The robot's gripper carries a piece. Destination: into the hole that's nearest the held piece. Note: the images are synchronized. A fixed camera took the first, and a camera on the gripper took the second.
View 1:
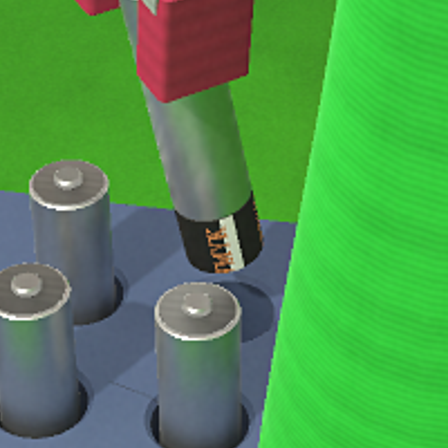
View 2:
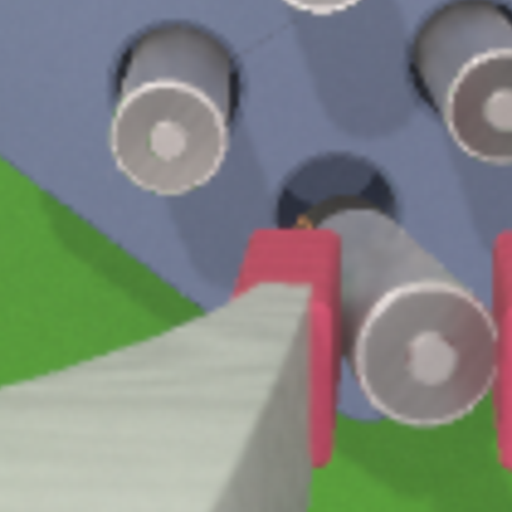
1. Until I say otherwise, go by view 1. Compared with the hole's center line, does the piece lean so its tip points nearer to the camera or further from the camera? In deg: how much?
further, 1°
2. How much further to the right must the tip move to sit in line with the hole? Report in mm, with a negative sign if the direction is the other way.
0.4
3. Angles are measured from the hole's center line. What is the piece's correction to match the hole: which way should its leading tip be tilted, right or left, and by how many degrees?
Left, 10 degrees
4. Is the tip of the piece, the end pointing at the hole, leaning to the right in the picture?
Yes
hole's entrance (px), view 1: (228, 308)
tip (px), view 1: (225, 248)
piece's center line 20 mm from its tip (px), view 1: (196, 131)
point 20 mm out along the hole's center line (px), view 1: (227, 194)
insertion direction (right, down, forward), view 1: [-0.01, 0.74, 0.67]
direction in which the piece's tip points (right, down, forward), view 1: [0.16, 0.72, 0.67]
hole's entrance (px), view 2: (337, 217)
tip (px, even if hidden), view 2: (343, 247)
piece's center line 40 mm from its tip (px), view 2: (418, 342)
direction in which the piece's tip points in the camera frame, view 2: [-0.12, -0.21, 0.97]
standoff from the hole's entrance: 10.9 mm
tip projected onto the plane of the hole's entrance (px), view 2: (337, 213)
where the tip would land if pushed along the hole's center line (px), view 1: (225, 309)
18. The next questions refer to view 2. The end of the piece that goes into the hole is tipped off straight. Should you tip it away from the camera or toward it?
toward
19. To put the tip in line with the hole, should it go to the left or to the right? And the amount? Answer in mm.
left, 0.1 mm
